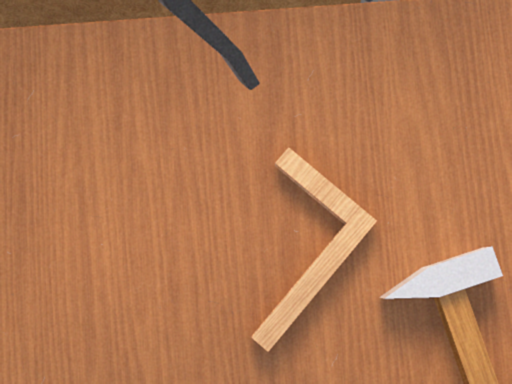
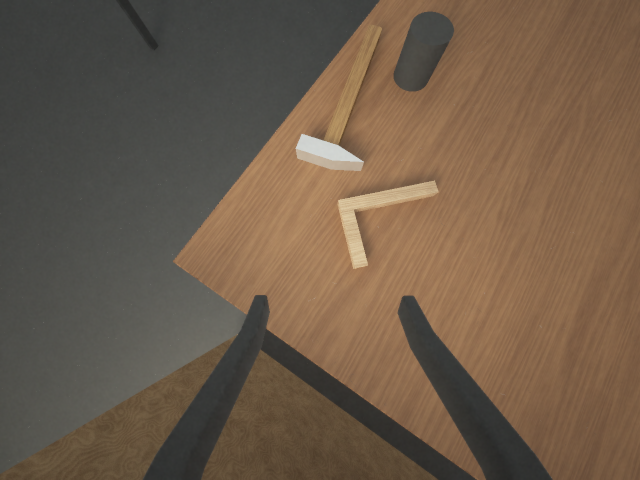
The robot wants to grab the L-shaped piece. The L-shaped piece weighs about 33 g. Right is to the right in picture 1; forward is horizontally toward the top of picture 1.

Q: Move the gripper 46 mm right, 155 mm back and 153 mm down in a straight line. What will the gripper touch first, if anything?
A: The L-shaped piece
